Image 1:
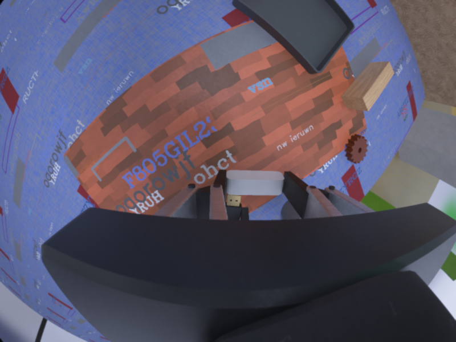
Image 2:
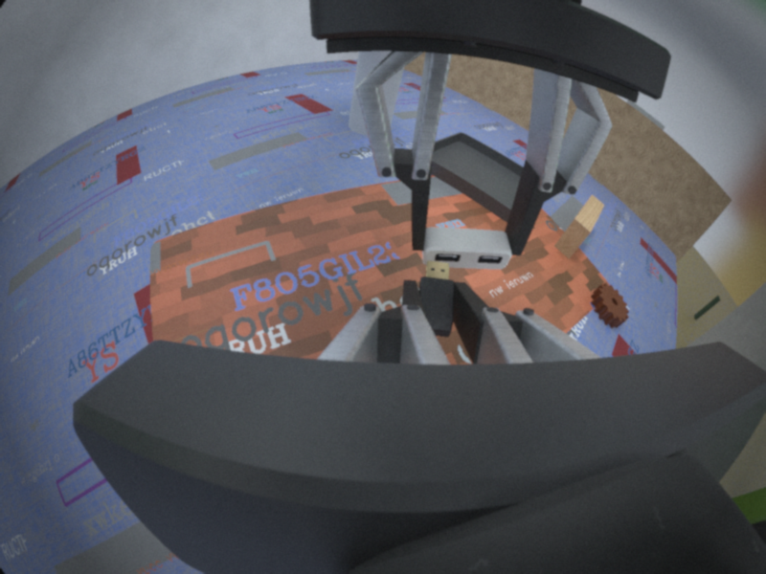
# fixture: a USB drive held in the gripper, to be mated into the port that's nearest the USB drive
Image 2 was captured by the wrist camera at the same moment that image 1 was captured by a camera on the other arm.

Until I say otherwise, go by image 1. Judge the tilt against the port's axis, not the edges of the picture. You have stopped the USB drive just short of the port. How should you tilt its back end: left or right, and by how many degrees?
Right, 5°

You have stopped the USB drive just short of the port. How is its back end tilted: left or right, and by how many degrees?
Left, 5°

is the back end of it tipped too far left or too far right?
left

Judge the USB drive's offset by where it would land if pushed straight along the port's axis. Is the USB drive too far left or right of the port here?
left

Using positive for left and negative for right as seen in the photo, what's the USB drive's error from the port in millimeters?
+6 mm
